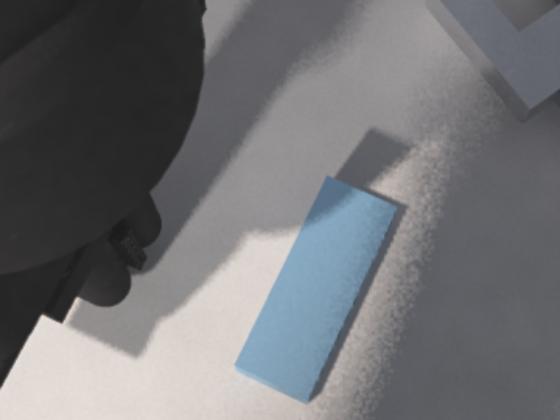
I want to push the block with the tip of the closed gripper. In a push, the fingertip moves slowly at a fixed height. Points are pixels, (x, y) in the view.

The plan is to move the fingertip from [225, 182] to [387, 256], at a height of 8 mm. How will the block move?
It slides, and turns clockwise by about 55° (seen from above).

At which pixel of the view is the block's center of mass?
[317, 289]

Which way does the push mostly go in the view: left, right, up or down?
right
